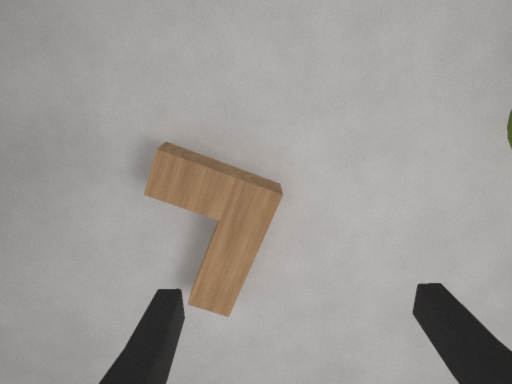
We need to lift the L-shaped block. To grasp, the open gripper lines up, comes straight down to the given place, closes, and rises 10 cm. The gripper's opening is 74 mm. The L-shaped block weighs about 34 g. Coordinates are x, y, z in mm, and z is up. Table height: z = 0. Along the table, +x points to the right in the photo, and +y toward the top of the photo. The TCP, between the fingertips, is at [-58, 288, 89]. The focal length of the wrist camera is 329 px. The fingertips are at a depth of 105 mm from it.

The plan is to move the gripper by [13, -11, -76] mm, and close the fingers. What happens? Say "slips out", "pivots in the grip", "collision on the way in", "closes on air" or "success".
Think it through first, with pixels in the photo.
Open fingertips: [236, 228] and [371, 225]
Their height above the table: 13 mm
Way in: a finger hits the L-shaped block at [236, 241].
Answer: collision on the way in

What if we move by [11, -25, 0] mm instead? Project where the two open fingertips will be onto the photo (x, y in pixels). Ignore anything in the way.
[221, 362] and [435, 357]

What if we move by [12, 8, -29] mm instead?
[227, 238] and [415, 233]

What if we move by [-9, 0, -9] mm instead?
[162, 286] and [375, 281]

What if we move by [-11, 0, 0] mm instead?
[149, 304] and [380, 299]

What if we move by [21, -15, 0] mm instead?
[250, 341] and [470, 336]

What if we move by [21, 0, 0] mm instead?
[248, 304] and [479, 299]

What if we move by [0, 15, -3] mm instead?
[181, 257] and [418, 252]
